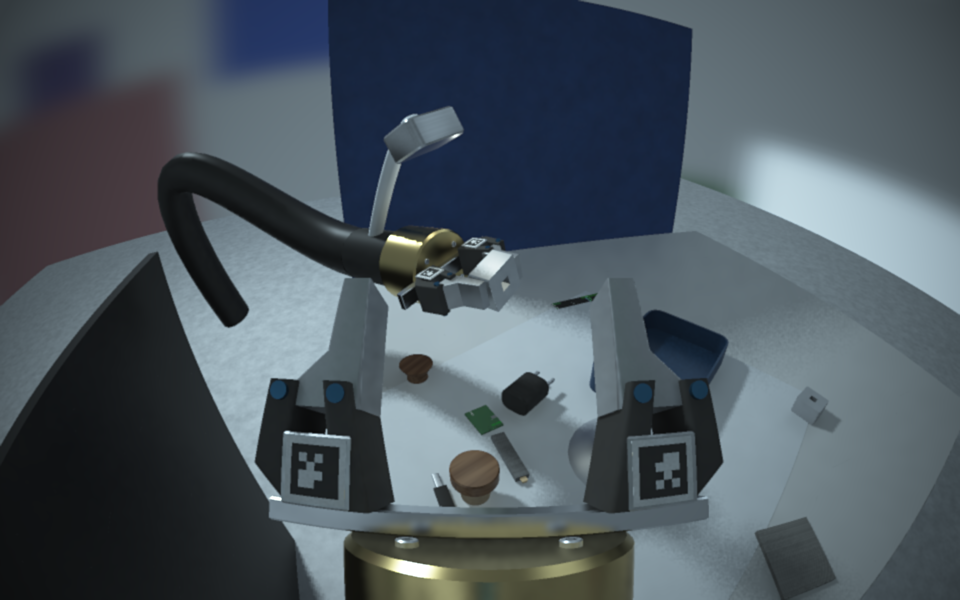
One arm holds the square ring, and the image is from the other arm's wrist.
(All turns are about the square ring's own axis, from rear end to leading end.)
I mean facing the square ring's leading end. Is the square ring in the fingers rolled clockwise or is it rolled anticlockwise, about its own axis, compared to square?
Anticlockwise
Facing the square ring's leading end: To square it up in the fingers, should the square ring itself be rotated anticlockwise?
No
